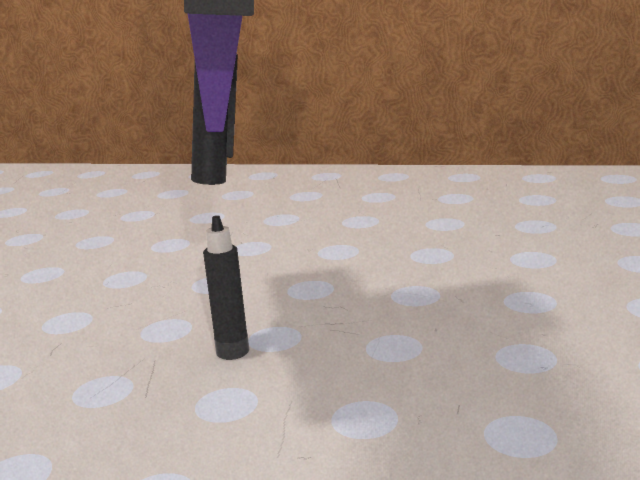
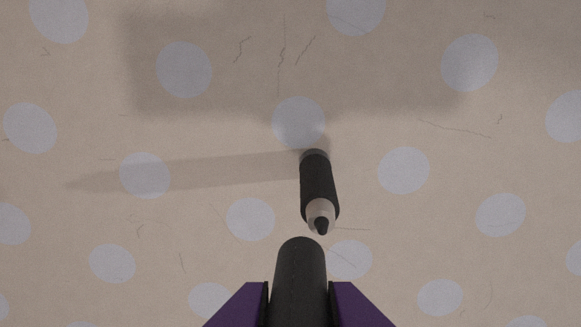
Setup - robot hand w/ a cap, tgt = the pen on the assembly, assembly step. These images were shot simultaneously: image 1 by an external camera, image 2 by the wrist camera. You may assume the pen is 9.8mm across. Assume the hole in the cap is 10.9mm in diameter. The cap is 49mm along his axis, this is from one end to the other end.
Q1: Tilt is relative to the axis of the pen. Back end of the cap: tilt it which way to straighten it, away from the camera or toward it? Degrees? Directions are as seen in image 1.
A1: Toward the camera, 2°
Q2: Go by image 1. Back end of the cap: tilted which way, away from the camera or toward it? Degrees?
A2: Away from the camera, 2°
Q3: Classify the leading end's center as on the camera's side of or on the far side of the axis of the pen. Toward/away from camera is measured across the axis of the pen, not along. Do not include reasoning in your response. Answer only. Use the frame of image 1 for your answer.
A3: far side
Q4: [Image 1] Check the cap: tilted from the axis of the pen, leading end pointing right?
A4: no
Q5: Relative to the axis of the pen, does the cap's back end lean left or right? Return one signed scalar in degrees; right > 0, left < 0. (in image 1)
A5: +9
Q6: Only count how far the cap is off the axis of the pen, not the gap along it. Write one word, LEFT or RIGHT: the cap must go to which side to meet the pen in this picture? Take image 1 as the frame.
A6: RIGHT
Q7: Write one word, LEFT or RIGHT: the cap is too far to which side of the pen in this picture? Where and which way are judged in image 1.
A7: LEFT
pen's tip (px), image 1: (216, 216)
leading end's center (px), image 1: (208, 181)
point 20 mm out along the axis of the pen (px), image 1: (209, 165)
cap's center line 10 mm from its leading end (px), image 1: (209, 155)
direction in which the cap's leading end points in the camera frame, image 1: [-0.08, 0.96, 0.28]
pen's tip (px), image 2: (322, 231)
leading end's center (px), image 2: (301, 258)
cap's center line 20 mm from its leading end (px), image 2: (299, 295)
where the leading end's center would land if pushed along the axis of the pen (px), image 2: (300, 234)
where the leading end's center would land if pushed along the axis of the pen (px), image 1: (212, 212)
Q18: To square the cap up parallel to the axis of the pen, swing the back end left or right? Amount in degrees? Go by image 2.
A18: 1° right
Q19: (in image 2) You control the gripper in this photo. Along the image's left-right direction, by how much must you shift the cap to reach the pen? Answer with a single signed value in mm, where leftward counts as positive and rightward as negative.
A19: -7 mm
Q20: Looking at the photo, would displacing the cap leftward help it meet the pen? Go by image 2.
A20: No
